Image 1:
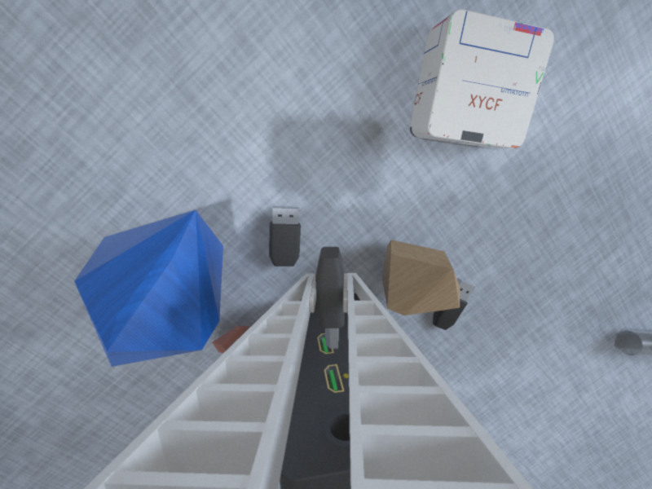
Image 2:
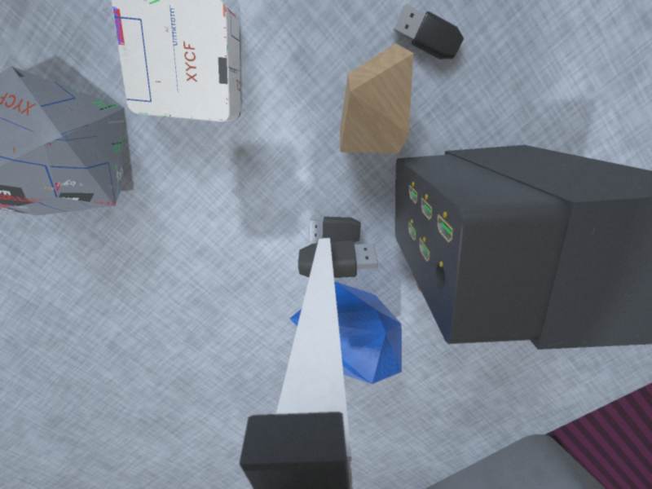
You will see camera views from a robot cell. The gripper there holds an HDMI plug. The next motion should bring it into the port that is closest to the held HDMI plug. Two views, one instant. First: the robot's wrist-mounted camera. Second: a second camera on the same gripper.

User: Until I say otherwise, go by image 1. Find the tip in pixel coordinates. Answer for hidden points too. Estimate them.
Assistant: [332, 337]

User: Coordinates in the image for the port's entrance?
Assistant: [333, 378]

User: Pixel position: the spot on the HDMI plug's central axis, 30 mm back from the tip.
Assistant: [329, 262]

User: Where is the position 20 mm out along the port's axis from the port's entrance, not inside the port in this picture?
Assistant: [331, 335]

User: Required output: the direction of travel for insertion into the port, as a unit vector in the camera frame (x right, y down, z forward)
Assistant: [0.04, 0.95, 0.32]

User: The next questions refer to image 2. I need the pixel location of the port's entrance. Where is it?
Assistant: [424, 250]

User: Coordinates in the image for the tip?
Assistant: [376, 256]

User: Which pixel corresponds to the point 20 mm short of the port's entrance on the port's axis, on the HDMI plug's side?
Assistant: [378, 253]

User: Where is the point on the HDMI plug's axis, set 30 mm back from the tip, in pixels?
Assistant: [307, 261]

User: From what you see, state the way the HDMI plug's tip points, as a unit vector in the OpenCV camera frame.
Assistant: [1.00, -0.06, -0.05]

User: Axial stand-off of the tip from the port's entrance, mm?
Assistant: 22 mm

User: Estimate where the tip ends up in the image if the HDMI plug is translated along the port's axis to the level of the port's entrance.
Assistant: [426, 253]

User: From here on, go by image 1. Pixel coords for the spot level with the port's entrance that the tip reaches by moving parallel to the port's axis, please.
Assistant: [334, 383]

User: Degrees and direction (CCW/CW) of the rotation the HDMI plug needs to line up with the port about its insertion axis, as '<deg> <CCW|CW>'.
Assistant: 11.8 CCW

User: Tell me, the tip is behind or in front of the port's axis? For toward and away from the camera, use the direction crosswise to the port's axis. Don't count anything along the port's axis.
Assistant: In front

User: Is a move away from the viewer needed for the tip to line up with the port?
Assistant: Yes

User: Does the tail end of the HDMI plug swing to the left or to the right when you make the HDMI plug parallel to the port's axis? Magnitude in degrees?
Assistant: 0.0°

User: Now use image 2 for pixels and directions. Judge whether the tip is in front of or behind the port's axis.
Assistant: In front
